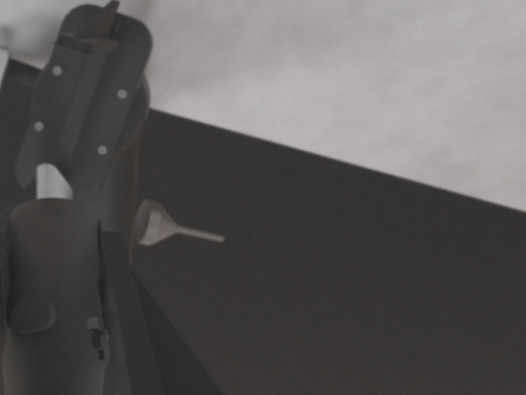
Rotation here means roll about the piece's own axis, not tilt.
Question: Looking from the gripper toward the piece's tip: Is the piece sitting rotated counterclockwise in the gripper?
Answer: yes

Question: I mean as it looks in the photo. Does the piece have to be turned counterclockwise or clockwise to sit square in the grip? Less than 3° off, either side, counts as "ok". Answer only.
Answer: clockwise
